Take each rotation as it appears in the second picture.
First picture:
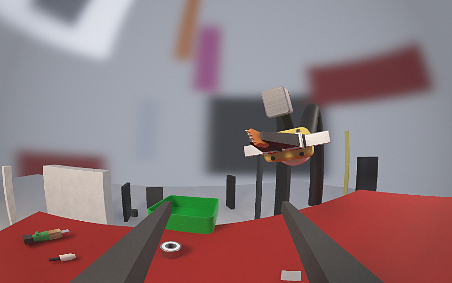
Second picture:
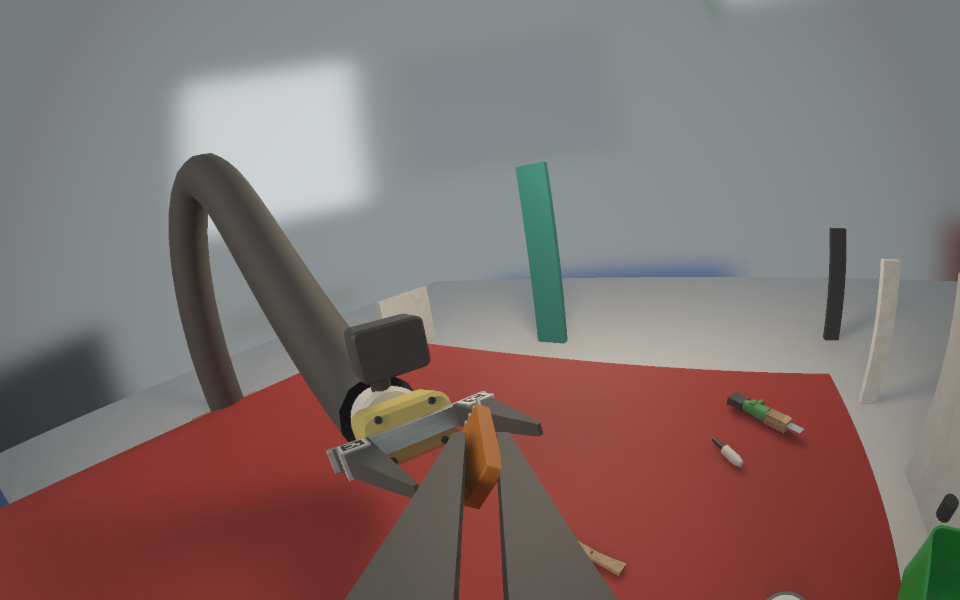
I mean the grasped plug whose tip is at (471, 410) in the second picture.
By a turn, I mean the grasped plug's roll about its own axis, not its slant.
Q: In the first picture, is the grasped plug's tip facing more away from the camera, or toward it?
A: toward
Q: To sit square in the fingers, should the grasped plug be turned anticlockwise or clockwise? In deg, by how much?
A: anticlockwise, 24°
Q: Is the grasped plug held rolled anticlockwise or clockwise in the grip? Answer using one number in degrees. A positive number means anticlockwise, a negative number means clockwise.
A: -24
